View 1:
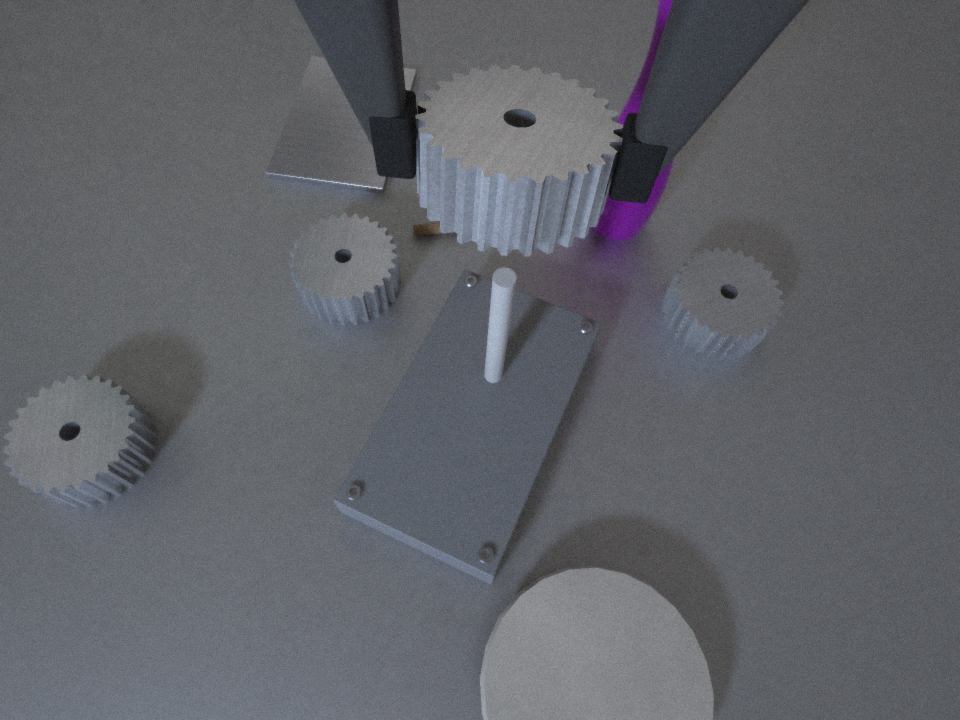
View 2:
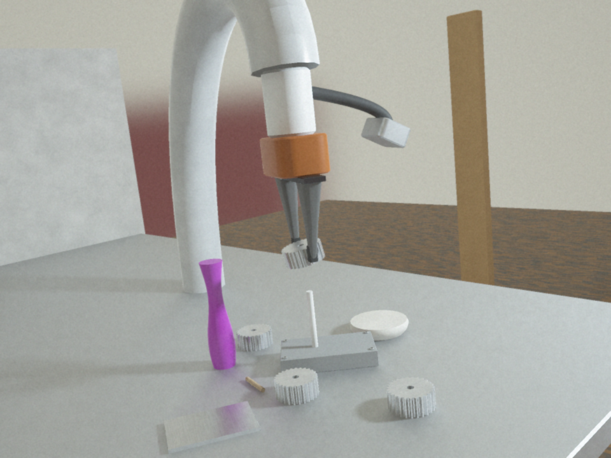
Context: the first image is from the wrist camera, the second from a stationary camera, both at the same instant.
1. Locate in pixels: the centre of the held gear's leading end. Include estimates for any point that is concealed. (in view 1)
(510, 191)
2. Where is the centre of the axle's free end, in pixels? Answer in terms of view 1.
(504, 277)
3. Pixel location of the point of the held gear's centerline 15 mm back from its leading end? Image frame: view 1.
(517, 137)
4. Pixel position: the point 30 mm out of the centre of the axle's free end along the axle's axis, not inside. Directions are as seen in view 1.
(512, 210)
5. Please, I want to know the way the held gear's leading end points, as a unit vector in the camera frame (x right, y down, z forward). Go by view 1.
[-0.06, 0.61, 0.79]
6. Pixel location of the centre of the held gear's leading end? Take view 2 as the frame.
(305, 261)
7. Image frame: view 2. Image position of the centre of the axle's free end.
(309, 291)
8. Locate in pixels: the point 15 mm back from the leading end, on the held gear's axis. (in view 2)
(301, 249)
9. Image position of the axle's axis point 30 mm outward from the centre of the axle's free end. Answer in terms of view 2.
(306, 266)
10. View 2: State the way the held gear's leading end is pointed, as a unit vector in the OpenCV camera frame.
[0.29, 0.93, 0.23]
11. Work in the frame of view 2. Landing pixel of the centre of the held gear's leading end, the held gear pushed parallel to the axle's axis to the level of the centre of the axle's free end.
(308, 291)
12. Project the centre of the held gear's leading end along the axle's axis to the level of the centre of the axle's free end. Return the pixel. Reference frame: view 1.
(501, 275)
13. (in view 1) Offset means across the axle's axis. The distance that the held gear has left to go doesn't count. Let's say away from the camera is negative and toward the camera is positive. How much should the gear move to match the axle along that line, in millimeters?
+1 mm
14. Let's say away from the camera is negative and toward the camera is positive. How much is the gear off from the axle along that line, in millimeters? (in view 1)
-1 mm
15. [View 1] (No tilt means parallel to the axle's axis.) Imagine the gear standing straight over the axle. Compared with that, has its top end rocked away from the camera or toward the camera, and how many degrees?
Away from the camera, 11 degrees.
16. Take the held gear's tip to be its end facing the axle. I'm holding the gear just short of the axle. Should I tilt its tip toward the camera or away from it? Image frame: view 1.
Away from the camera.
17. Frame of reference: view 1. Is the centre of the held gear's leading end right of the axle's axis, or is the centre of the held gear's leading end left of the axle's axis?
Left
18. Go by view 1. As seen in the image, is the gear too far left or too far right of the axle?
Too far left
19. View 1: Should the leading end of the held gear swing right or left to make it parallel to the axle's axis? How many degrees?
Right, 1 deg
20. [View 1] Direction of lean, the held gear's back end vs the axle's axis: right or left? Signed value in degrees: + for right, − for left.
+1
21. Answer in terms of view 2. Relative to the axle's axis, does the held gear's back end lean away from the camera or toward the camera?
Toward
